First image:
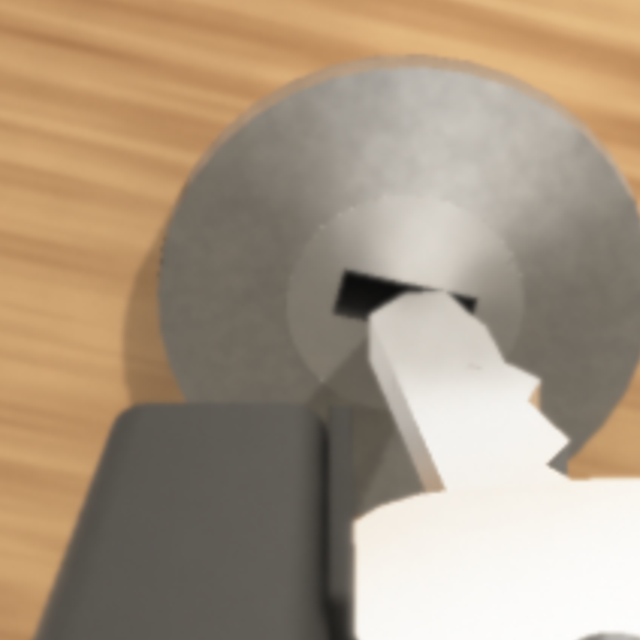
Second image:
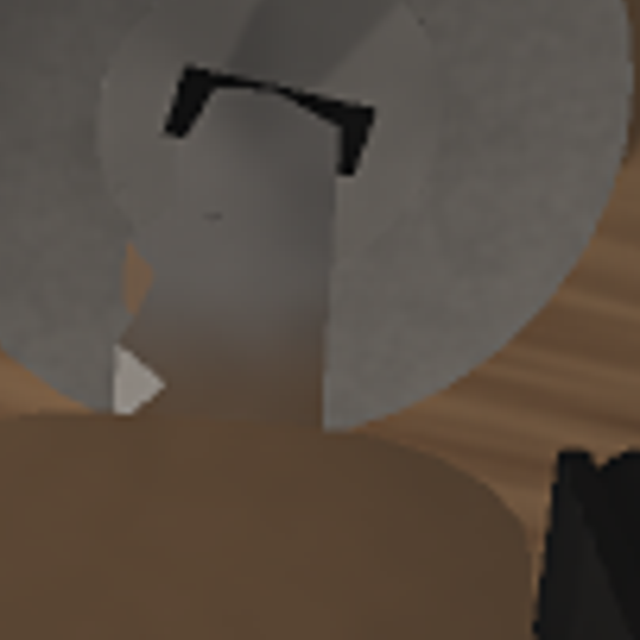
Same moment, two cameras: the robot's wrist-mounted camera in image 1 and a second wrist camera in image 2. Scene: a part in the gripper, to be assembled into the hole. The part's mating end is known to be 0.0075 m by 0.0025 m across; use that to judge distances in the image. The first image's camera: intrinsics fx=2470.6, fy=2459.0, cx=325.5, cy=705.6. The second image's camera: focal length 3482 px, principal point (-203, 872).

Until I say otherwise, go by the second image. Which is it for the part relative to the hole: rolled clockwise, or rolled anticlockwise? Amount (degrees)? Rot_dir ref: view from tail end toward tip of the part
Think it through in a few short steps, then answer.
Across its tip, its midline runs from (212, 117) to (270, 120)
Matched to the hole, that would run from (214, 111) to (269, 126)
So it's rolled about 13° anticlockwise
=> Anticlockwise, 13°
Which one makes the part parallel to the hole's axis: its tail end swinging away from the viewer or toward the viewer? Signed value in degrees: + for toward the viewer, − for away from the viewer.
+1
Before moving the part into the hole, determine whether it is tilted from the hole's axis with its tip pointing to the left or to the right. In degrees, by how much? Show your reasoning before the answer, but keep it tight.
Tip at (241, 119)
30 mm back along its center line: (196, 520)
If it were straight, that would be at (345, 467)
The difference has a component of 158.4 px to the left
At about 31.87 px/mm, that's 158.4 / 31.87 = 5.0 mm
Its tail end leans asin(5.0 / 30) = 10° that way, so its tip points to the right
=> Right, 10°
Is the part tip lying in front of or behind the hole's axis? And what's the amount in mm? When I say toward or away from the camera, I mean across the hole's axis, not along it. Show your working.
The second image: tip at (241, 119), hole at (269, 121)
The first image: tip at (425, 313), hole at (405, 306)
Let g be the gap along the axis, d the offset away from the second image's camera, and s the offset to the right in the second image
s ≈ -1.0 mm
In the second image it looks -0.4 mm out along the axis: 0.38 g + 0.92 d + 0.01 s = -0.4
In the first image it looks 0.5 mm out along the axis: 0.43 g - 0.87 d + 0.25 s = 0.5
Solving: g = 0.5 mm, d = -0.6 mm
=> In front, 0.6 mm
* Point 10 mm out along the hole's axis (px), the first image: (409, 387)
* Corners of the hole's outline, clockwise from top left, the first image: (344, 268), (478, 298), (464, 343), (331, 314)
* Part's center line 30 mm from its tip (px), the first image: (544, 550)
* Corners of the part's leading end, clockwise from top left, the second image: (215, 87), (273, 90), (268, 150), (210, 147)
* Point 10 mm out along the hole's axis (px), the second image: (301, 221)
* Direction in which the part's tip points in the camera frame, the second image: [0.15, -0.60, 0.78]
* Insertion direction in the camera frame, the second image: [0.00, -0.55, 0.83]
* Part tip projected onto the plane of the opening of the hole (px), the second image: (240, 115)
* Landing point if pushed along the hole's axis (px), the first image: (425, 310)
